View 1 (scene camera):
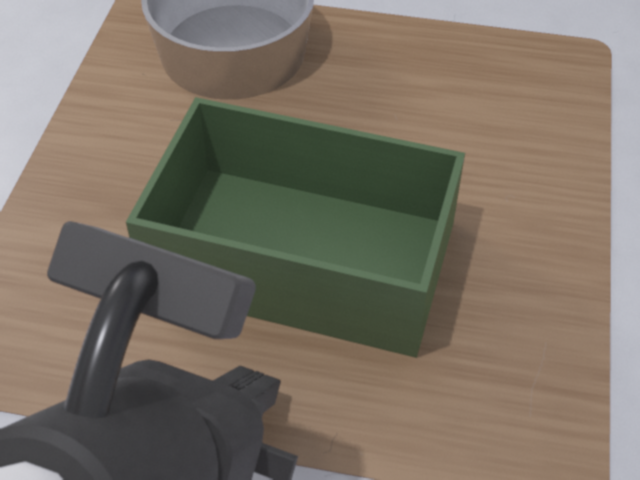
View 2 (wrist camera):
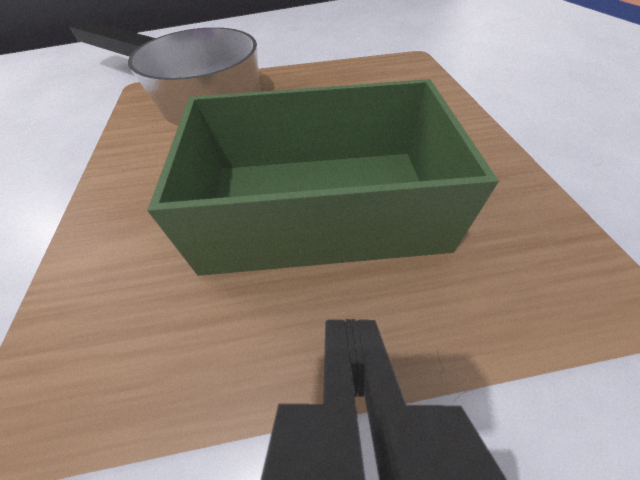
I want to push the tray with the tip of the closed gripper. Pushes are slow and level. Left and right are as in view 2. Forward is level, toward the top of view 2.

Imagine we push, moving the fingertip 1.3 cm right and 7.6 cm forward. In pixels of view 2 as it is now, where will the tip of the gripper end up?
(363, 211)

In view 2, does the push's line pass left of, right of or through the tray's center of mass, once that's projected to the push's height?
Right of it

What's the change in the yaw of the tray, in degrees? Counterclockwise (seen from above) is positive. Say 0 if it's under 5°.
13
